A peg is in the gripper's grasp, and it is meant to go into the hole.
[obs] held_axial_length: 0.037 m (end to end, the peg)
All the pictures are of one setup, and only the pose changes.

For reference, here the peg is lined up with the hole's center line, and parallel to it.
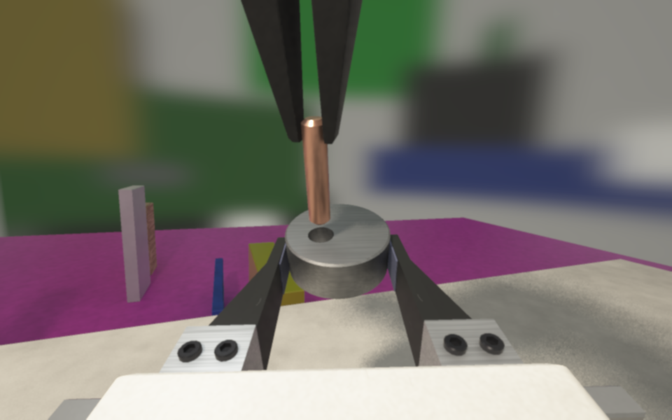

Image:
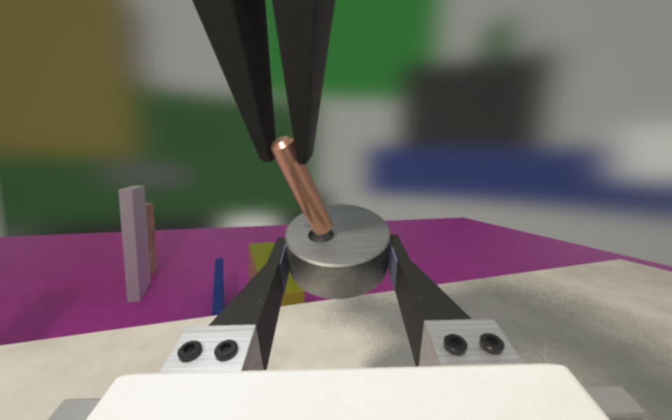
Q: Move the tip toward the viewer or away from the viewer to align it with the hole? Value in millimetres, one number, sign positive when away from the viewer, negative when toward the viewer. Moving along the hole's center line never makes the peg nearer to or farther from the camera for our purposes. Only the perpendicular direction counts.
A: 0.8

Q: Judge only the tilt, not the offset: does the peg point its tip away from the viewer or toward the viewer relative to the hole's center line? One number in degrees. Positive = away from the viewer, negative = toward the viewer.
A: 2

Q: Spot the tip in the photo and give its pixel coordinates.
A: [324, 230]

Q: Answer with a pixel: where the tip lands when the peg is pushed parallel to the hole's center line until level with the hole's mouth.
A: [324, 235]

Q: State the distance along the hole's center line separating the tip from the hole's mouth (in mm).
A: 2.6 mm

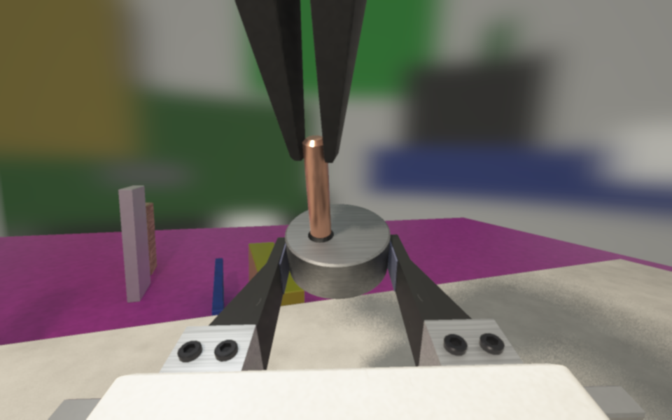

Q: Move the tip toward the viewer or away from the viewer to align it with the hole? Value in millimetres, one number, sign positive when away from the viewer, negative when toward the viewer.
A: 0.1

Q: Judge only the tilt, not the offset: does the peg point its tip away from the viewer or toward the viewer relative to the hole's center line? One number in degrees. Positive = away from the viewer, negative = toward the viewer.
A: 0

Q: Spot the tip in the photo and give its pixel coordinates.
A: [321, 234]

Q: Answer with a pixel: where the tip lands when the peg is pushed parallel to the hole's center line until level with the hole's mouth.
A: [321, 234]

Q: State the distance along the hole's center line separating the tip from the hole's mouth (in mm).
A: 0.2 mm

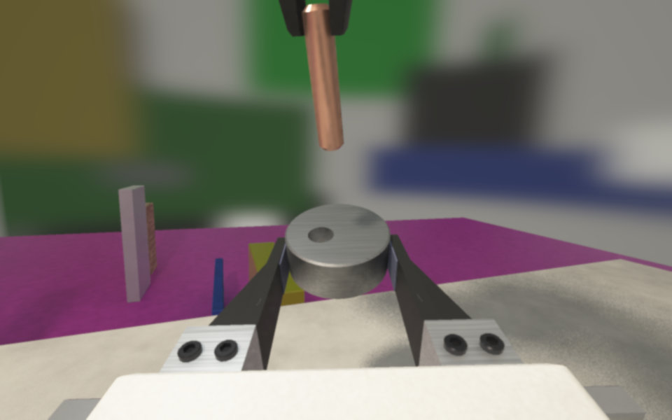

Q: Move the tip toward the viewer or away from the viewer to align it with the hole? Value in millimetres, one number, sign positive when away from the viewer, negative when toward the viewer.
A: 1.4

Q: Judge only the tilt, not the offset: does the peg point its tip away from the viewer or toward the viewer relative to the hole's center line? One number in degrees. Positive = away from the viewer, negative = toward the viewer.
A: -1

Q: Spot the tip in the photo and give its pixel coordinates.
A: [331, 148]

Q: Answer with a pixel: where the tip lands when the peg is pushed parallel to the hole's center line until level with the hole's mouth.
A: [334, 236]

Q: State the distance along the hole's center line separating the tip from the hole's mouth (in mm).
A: 34.5 mm

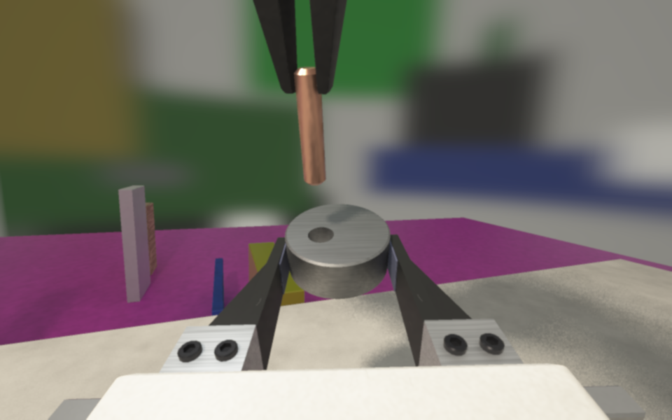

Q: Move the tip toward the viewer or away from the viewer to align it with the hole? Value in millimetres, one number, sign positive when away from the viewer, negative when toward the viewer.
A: -5.4

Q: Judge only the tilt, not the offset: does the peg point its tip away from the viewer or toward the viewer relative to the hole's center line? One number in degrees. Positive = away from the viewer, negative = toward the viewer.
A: 1

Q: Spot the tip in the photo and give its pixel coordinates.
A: [315, 182]

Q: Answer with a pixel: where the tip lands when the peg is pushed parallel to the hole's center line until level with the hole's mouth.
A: [318, 226]

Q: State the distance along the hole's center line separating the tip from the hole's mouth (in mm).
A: 19.5 mm

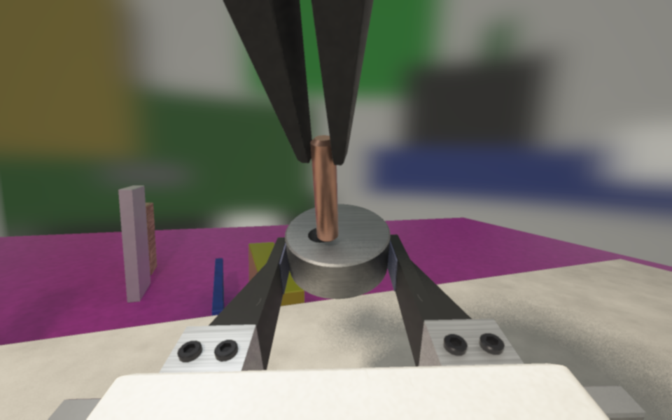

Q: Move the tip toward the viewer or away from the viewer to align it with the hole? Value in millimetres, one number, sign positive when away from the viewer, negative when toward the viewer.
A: 3.7

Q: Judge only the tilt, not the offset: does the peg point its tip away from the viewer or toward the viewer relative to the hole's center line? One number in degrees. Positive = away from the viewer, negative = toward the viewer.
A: 0

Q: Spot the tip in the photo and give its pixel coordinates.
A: [327, 237]

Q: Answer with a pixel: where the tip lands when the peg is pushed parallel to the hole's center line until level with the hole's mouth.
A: [327, 240]

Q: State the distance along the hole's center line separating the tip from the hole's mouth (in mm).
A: 1.2 mm

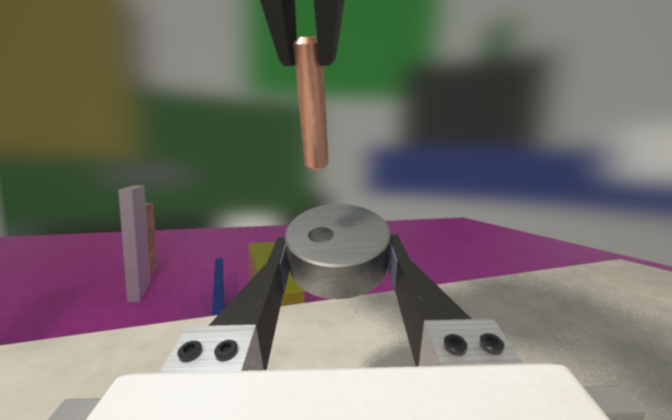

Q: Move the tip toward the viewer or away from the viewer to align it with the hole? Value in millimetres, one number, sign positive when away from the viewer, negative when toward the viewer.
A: -0.4

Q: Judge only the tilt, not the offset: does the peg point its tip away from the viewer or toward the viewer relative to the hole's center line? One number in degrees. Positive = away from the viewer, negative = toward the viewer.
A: 0

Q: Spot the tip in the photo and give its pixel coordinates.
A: [316, 167]

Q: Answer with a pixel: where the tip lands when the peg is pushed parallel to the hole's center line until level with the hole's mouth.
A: [321, 234]

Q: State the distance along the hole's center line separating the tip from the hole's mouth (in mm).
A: 27.5 mm

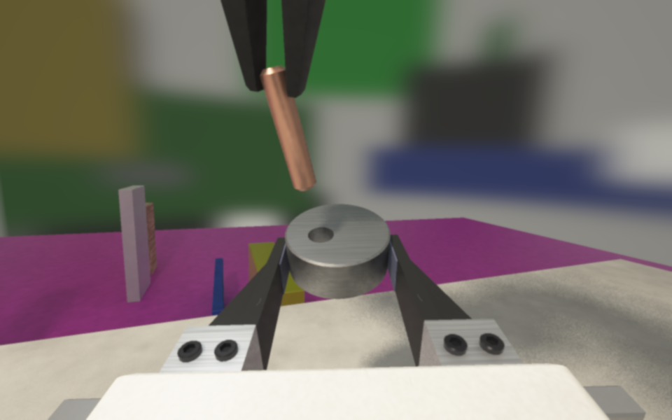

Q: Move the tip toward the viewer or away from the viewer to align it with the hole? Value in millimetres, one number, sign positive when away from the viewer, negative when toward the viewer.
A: 1.3

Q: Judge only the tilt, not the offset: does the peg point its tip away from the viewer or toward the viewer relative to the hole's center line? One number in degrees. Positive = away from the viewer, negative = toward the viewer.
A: -4

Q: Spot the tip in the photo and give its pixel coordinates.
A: [306, 187]

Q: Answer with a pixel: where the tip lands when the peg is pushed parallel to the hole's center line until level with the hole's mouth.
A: [310, 237]

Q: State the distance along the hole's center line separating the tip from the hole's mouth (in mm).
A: 21.0 mm
